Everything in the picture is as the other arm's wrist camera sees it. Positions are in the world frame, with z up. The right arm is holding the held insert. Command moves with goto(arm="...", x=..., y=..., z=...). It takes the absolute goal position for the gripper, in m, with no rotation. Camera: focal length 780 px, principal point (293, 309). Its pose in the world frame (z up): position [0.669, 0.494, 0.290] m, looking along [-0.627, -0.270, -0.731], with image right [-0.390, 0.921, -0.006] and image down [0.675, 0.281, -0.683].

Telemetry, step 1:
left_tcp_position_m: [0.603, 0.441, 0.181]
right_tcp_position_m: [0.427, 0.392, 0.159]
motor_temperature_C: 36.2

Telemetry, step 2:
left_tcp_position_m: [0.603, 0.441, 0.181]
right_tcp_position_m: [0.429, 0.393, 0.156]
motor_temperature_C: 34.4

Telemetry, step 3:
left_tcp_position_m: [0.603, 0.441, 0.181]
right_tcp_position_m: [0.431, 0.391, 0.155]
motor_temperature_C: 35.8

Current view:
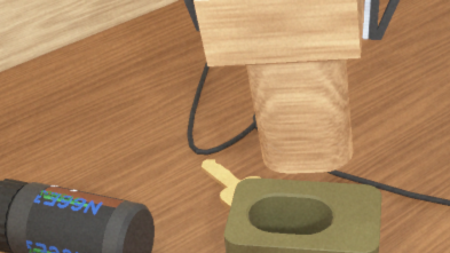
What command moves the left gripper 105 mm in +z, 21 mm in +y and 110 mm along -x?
goto(arm="left", x=0.493, y=0.462, z=0.286)
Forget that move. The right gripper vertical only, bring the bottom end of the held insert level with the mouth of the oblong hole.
goto(arm="right", x=0.431, y=0.391, z=0.125)
